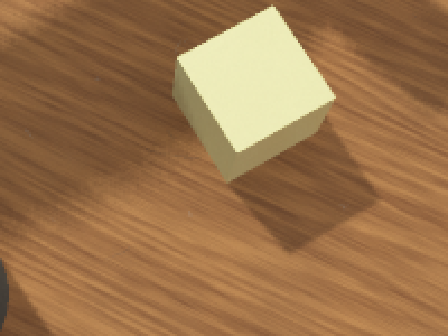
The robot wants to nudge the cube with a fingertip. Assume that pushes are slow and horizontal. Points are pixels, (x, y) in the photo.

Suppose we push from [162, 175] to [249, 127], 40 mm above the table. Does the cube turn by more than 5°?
Yes
